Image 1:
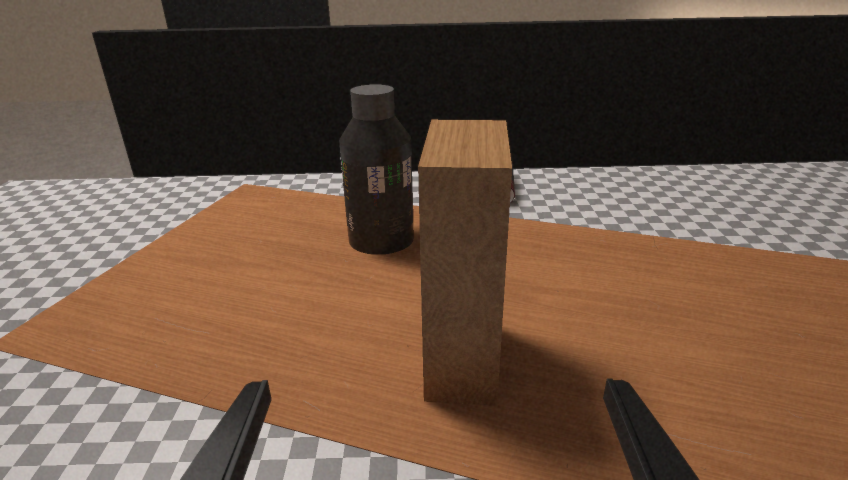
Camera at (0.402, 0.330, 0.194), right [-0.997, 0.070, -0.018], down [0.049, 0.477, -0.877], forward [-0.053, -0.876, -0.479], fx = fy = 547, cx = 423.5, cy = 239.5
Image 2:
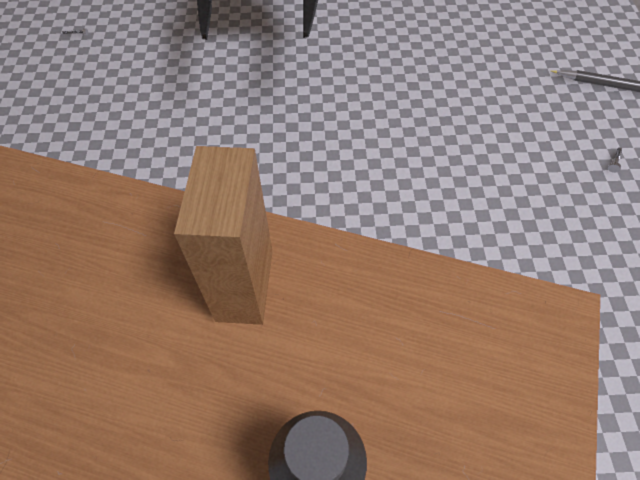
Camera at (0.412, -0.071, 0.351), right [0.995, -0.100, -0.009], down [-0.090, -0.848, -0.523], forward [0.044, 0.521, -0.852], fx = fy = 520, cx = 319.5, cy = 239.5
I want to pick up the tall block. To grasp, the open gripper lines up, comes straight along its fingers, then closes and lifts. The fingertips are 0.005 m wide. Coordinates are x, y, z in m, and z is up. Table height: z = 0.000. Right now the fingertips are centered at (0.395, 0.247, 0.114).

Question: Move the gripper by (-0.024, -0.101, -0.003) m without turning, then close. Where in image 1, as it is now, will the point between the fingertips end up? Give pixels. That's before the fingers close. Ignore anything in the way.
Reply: (477, 194)

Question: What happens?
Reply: The fingers miss it, and close on air.

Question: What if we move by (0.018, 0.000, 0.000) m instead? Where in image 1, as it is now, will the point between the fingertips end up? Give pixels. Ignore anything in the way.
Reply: (345, 394)

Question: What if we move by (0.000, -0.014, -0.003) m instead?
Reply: (430, 354)

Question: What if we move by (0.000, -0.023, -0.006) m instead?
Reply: (427, 339)

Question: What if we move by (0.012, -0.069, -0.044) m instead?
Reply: (385, 344)

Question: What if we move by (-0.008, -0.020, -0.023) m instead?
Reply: (459, 398)

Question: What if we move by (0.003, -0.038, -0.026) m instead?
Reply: (416, 361)

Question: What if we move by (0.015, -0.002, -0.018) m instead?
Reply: (366, 447)
